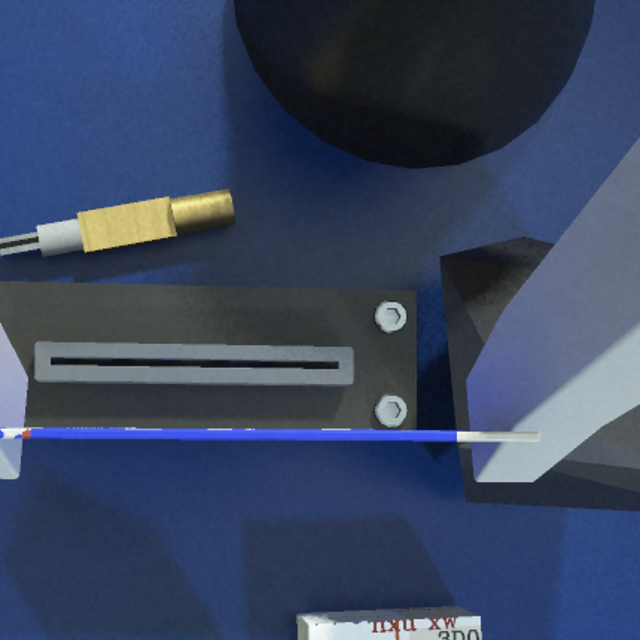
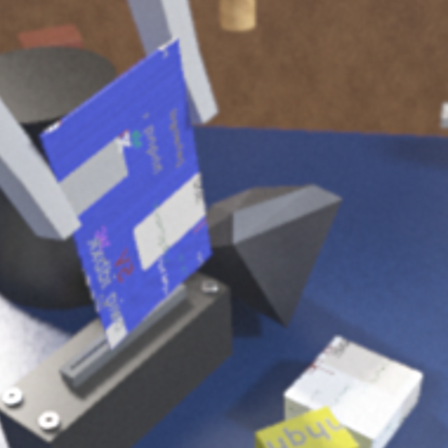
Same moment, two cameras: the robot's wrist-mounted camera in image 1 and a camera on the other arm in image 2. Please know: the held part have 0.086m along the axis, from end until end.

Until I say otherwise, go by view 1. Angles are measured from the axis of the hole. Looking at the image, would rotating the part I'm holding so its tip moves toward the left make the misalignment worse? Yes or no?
No
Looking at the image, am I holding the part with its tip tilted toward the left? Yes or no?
No
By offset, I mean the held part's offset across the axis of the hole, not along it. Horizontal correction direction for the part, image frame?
left
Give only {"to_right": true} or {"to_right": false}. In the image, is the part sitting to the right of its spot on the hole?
{"to_right": true}
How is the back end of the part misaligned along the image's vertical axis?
Tilted down
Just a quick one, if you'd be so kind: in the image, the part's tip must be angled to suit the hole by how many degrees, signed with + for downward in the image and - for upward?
+2°
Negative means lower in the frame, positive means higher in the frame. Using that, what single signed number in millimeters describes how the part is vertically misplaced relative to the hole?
-13.2 mm
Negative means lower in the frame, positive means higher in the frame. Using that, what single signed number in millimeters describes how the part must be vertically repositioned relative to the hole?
+13.2 mm
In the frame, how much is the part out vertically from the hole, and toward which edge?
13.2 mm, toward the bottom edge
